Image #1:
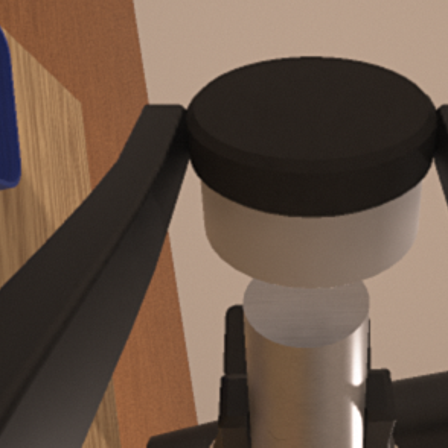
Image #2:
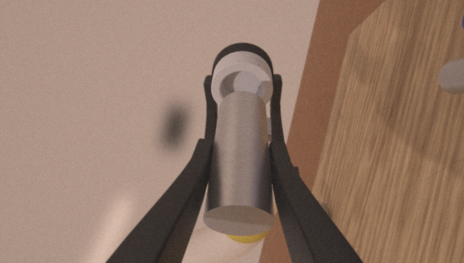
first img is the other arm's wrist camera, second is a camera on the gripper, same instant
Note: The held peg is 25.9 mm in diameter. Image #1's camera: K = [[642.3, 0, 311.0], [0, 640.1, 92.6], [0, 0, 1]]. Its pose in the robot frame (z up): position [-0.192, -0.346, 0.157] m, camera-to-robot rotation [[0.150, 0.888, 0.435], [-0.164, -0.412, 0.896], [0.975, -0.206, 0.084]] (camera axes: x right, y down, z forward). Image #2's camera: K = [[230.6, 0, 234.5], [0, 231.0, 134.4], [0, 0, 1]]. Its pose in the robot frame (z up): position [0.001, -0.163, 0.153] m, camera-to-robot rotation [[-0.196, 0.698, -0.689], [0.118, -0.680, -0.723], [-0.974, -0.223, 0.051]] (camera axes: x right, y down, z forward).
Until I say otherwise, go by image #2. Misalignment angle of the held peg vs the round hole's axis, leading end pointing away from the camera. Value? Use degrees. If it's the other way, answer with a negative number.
0

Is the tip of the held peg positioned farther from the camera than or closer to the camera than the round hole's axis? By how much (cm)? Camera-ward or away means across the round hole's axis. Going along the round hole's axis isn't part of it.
closer, 0.3 cm

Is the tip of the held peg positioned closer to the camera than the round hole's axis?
yes

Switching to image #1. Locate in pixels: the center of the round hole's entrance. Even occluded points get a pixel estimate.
[311, 216]

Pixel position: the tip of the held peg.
[306, 298]

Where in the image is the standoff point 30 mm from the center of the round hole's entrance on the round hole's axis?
[311, 336]

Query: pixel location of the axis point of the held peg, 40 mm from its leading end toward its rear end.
[307, 431]

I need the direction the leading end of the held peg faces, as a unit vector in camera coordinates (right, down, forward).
[0.00, -0.91, -0.43]

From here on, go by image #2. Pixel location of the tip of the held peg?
[242, 110]

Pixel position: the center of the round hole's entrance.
[241, 91]

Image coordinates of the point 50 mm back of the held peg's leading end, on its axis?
[239, 190]

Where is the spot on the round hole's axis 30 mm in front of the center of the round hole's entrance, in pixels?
[240, 123]

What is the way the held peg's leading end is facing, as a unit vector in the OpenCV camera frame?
[0.05, -0.72, 0.69]

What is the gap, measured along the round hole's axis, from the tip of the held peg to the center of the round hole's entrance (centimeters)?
2.3 cm

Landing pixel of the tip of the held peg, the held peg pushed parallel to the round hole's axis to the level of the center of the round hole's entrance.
[243, 86]

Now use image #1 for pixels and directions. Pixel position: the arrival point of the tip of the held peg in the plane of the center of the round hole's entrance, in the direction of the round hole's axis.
[306, 205]

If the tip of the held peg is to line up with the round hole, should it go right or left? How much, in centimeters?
right, 0.1 cm
